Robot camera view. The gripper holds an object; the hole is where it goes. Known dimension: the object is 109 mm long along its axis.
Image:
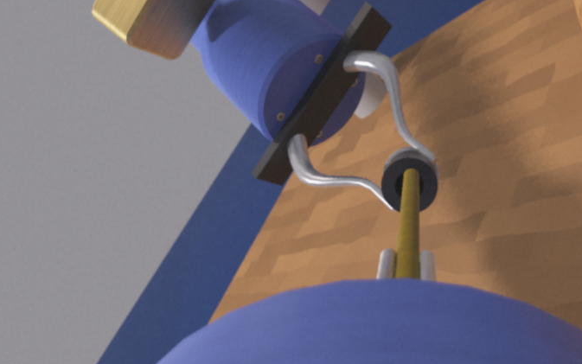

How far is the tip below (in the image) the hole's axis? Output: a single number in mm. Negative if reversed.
-5.3
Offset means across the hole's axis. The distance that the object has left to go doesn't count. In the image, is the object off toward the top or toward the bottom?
Top
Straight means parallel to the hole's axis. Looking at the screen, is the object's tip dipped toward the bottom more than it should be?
No
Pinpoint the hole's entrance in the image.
(409, 186)
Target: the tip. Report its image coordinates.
(411, 175)
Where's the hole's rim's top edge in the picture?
(409, 171)
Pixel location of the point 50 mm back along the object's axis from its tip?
(409, 216)
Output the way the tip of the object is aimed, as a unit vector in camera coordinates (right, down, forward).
[0.02, -0.37, 0.93]
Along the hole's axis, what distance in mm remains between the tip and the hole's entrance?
Hard to tell from nearly end-on: roughly 0 to 12 mm. A look from the side would help.
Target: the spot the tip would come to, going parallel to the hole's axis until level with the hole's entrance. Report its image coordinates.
(411, 173)
